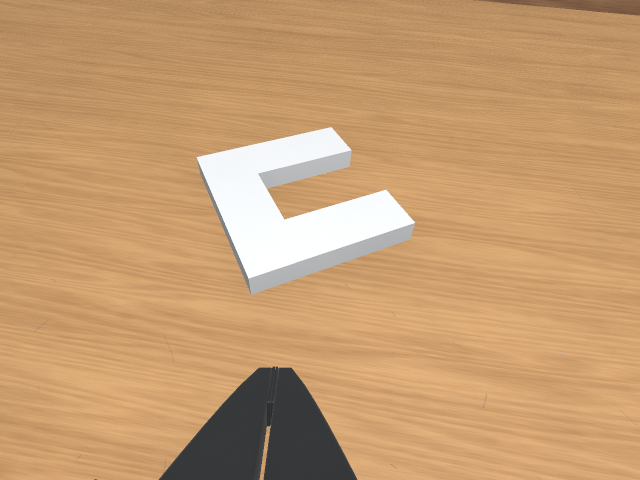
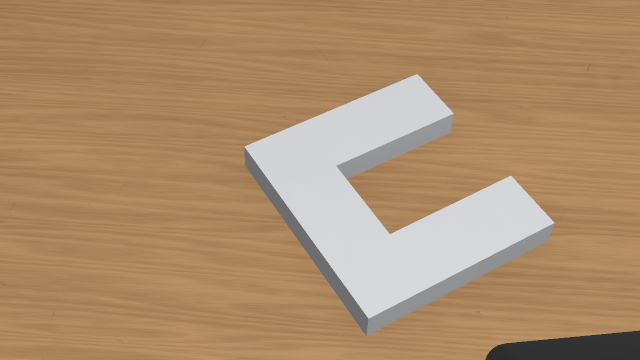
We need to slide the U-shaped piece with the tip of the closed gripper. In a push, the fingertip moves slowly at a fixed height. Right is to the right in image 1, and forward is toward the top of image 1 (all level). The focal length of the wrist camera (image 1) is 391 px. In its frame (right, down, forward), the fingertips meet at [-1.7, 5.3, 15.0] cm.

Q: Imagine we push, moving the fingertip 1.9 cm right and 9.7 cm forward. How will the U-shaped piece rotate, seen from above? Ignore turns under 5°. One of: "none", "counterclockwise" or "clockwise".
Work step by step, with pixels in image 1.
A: The push goes from [275, 377] to [322, 206].
In image 1, it goes mostly up.
The center of mass is at [288, 198].
The push's line passes right of the center of mass.
Pushing up, right of the center of mass, turns it counterclockwise.
Answer: counterclockwise
